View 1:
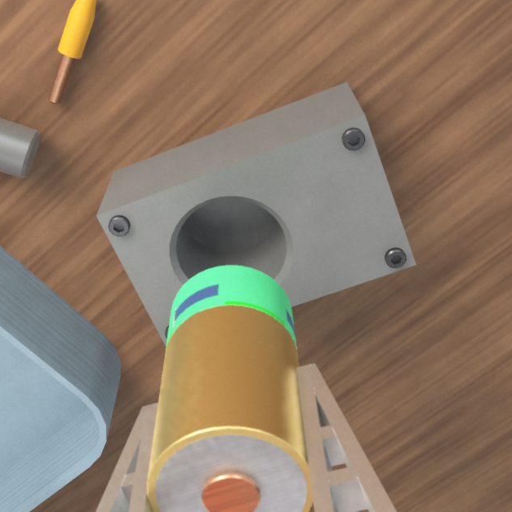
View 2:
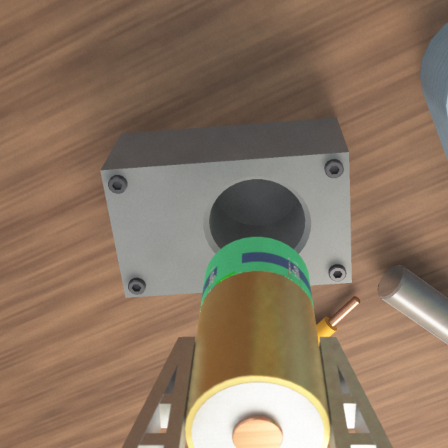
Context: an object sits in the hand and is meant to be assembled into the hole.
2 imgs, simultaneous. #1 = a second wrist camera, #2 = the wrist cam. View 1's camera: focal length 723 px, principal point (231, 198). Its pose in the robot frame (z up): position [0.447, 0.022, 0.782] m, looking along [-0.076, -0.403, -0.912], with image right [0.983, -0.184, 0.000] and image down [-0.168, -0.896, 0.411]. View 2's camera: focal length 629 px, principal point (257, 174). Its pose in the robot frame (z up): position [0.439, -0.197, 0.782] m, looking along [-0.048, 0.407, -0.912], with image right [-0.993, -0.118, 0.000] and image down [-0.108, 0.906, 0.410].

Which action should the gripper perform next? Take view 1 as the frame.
It's lined up and straight, so slide it straight in.
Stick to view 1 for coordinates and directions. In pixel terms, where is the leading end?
(231, 317)
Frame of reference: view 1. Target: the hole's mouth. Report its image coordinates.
(231, 252)
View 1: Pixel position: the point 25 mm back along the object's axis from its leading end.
(231, 375)
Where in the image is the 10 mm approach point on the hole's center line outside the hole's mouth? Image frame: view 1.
(231, 268)
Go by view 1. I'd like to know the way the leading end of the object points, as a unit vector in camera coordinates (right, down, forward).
[0.00, -0.42, 0.91]
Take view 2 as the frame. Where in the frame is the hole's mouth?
(257, 225)
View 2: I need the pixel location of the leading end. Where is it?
(256, 282)
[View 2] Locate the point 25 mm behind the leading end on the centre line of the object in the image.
(257, 332)
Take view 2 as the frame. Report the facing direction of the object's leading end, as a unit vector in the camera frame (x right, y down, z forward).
[0.00, -0.40, 0.91]
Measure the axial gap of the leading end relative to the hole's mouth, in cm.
3.68
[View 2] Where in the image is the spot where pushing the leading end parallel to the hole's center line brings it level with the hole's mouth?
(257, 225)
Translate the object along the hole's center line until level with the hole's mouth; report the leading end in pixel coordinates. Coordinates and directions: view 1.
(231, 252)
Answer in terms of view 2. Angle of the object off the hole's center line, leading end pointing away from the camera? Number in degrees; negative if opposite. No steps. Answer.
0
